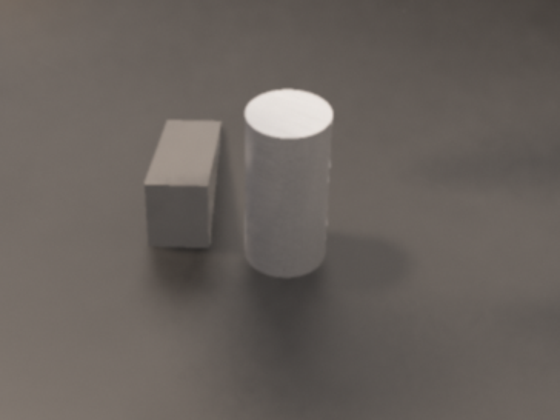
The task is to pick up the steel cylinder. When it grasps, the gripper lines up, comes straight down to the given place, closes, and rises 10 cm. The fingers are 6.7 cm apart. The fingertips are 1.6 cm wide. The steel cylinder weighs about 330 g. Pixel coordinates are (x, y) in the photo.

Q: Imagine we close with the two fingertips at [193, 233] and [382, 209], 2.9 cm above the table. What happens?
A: It slips out as the fingers close.
